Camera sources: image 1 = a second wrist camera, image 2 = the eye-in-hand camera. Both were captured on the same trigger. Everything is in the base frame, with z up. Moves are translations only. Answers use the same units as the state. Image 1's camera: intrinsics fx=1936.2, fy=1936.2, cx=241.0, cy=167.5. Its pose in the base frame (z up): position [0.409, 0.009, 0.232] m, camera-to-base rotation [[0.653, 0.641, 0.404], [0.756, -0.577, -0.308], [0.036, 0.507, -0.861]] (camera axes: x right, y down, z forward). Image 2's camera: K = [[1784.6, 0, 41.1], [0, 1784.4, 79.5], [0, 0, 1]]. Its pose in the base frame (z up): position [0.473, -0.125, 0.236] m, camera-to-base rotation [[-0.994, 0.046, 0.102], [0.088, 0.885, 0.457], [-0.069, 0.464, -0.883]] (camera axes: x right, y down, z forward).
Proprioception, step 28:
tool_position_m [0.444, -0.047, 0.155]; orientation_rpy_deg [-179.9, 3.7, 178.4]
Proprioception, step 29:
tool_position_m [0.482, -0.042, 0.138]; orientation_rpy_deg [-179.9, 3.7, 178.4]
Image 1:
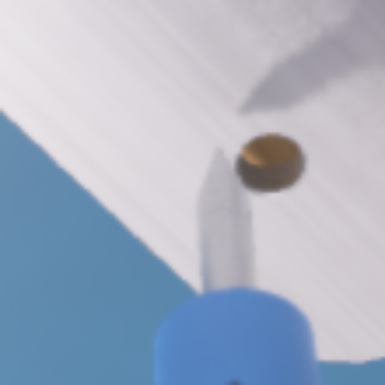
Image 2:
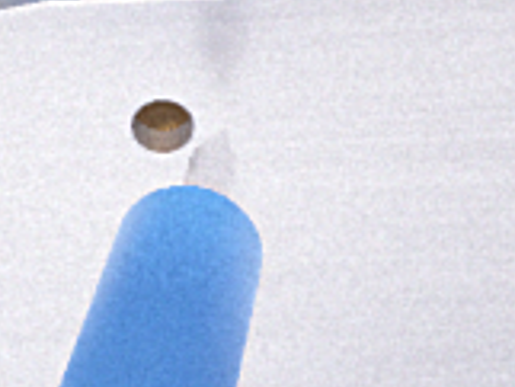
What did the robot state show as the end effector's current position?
[0.482, -0.042, 0.138]
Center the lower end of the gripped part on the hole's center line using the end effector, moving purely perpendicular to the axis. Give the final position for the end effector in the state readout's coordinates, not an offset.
[0.488, -0.041, 0.138]
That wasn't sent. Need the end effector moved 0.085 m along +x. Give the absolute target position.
[0.567, -0.042, 0.138]
